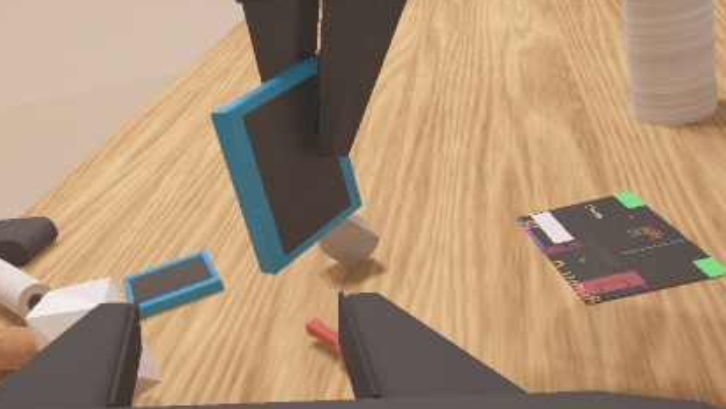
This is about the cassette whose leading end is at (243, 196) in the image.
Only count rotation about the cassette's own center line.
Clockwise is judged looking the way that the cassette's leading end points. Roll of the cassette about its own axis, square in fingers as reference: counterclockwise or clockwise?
clockwise

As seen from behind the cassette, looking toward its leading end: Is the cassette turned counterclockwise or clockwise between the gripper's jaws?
clockwise
